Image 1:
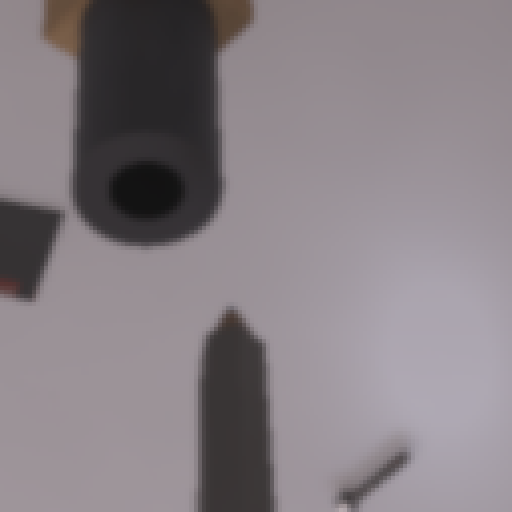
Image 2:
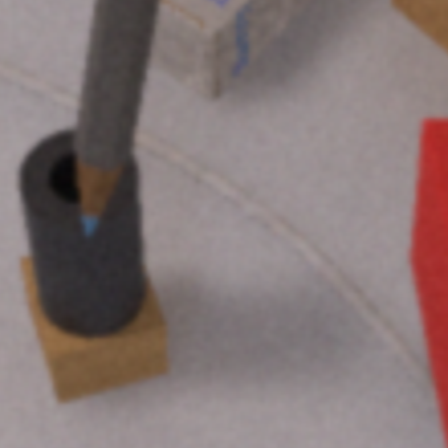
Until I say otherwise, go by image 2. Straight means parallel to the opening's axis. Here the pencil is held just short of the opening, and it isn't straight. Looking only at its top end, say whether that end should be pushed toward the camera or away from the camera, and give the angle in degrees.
Toward the camera, 17.6°
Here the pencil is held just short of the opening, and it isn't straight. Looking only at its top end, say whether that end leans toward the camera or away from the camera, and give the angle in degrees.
Away from the camera, 17.6°
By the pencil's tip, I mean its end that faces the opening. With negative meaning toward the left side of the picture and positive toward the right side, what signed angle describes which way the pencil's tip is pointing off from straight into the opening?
-12.1°
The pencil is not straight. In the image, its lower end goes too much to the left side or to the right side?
left
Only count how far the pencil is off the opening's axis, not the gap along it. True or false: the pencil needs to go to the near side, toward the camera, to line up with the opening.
False
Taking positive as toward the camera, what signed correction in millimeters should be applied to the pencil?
-18.2 mm
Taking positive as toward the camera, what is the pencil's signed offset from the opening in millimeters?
+18.2 mm
